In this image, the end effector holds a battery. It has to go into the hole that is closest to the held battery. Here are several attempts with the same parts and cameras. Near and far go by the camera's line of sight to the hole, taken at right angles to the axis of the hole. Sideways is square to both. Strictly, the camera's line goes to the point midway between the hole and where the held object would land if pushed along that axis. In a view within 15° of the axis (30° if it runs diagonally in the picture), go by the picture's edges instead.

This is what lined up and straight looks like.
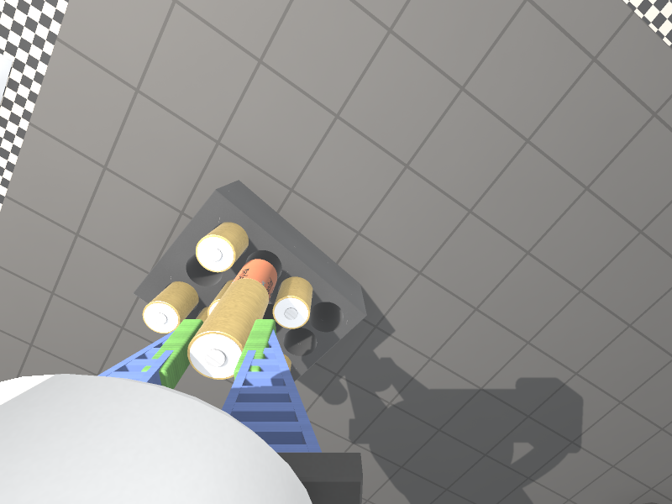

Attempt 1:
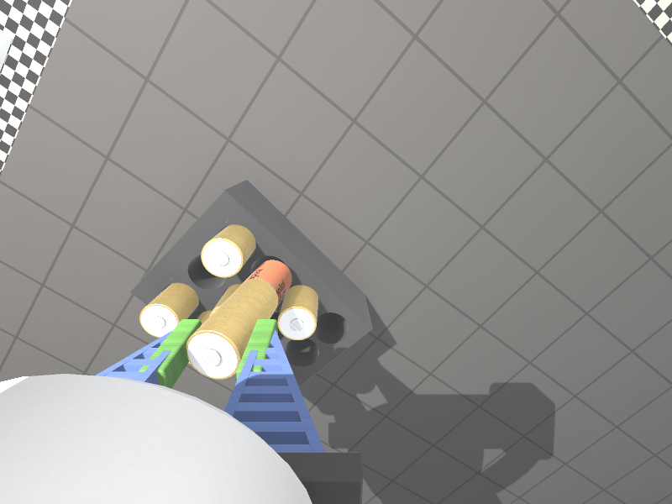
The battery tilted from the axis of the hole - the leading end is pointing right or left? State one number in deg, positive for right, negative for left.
7.9
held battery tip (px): (274, 276)
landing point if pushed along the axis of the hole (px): (275, 273)
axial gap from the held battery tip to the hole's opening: 0.45 cm

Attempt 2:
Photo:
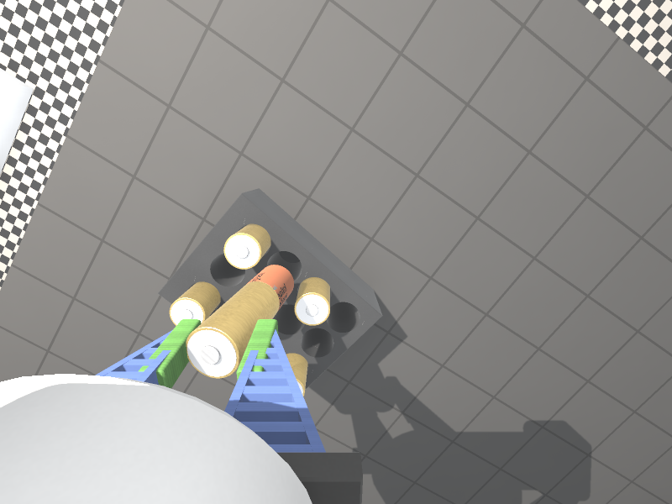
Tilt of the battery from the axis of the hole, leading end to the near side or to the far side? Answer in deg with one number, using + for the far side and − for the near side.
-4.8
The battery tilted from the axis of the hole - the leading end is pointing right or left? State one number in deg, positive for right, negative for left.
8.3
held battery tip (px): (276, 281)
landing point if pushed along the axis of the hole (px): (282, 269)
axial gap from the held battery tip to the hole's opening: 2.14 cm

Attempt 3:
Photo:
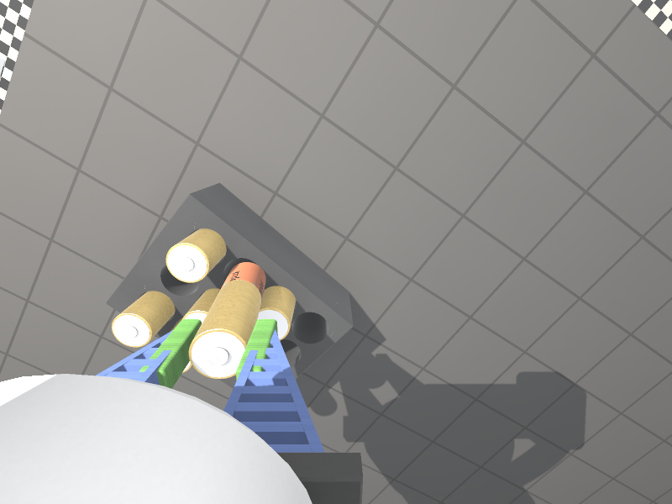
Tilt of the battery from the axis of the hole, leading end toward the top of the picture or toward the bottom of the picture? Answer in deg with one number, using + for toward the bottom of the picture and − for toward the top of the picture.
2.0
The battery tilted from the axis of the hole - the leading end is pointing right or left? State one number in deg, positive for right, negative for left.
-6.4
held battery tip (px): (247, 278)
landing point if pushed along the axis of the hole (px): (248, 278)
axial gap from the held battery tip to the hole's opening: 0.13 cm

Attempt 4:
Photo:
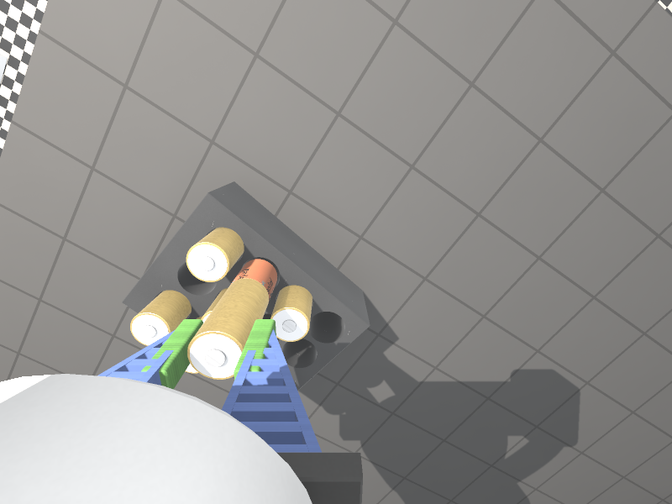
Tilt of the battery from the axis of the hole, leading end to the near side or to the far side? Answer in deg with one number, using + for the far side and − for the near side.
0.3
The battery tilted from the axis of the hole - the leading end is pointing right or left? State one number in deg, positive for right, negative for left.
0.1
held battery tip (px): (259, 275)
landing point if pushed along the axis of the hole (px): (259, 275)
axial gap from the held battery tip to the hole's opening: 0.02 cm

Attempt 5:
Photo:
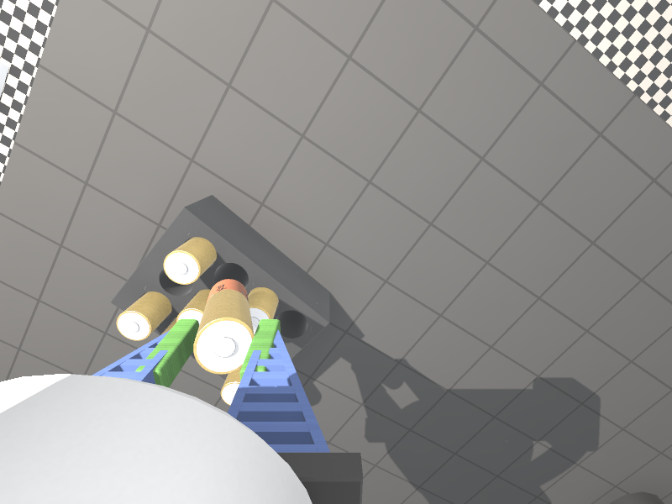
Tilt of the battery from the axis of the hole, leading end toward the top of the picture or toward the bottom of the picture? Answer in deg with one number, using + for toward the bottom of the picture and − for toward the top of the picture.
12.4
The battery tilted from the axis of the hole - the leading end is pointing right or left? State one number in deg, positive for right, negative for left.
-17.4
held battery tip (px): (228, 296)
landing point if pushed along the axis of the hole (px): (241, 277)
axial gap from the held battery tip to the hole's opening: 2.65 cm

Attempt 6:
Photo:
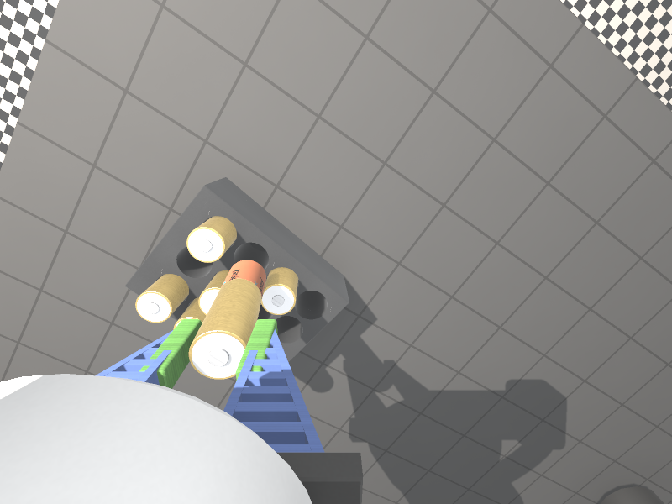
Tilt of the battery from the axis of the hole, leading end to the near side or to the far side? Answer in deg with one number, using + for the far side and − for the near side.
2.0
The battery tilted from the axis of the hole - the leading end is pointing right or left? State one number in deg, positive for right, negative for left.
-2.9
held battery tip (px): (247, 276)
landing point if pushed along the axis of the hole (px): (255, 260)
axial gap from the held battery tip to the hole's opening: 2.48 cm

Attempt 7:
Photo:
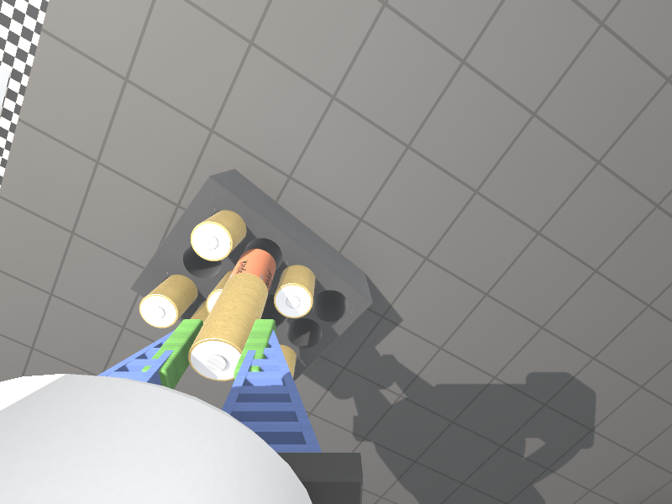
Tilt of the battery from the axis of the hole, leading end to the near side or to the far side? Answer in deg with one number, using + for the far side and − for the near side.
-6.1
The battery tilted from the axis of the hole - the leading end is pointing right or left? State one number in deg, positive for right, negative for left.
-4.1
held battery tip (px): (257, 265)
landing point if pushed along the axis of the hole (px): (260, 259)
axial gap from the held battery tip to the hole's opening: 0.81 cm
